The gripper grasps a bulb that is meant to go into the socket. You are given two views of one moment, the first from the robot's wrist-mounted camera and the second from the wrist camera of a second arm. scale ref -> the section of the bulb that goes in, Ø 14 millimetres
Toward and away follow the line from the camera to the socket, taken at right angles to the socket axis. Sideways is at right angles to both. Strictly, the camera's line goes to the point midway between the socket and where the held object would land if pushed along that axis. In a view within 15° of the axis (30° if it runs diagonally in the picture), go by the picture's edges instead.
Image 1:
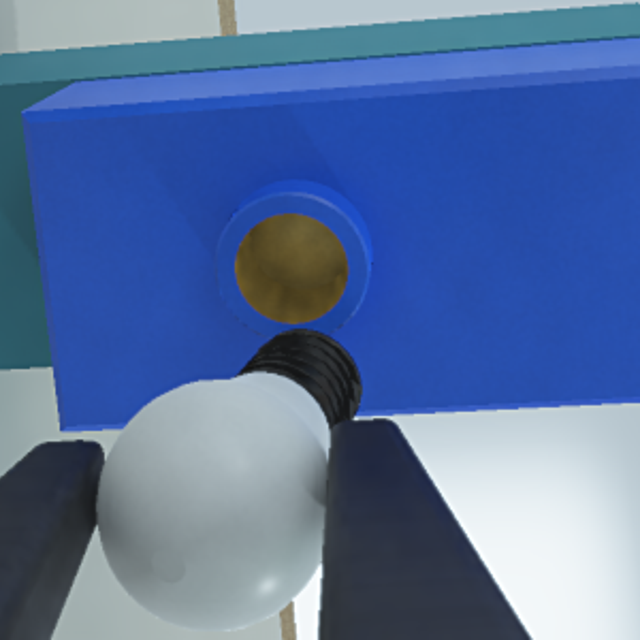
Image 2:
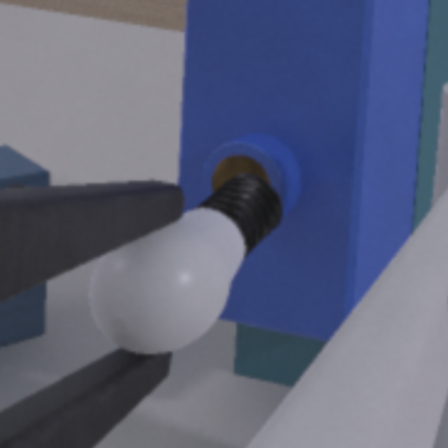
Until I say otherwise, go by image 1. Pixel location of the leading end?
(308, 381)
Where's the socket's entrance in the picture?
(291, 269)
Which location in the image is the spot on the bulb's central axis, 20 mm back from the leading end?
(249, 459)
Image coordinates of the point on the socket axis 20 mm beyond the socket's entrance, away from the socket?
(272, 323)
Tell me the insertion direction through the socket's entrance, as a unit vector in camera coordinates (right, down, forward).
[0.08, -0.14, 0.99]
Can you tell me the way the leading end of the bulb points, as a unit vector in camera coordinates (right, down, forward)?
[0.30, -0.16, 0.94]
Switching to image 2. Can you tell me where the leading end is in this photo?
(254, 202)
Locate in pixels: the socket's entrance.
(241, 187)
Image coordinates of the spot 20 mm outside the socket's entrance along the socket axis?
(180, 218)
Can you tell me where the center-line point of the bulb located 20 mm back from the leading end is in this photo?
(192, 258)
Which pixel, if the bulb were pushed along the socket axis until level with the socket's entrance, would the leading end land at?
(285, 185)
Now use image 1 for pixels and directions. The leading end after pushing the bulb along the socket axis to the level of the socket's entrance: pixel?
(316, 347)
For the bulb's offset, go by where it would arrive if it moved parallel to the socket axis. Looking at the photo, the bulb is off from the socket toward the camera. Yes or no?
No
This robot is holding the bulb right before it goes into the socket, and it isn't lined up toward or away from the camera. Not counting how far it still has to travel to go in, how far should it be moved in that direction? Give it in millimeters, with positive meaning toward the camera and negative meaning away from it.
+9 mm
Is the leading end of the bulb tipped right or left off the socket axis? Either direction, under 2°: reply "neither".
right
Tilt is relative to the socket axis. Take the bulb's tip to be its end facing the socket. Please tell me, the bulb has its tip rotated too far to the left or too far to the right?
Too far to the right.
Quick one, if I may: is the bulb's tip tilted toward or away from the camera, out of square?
Toward
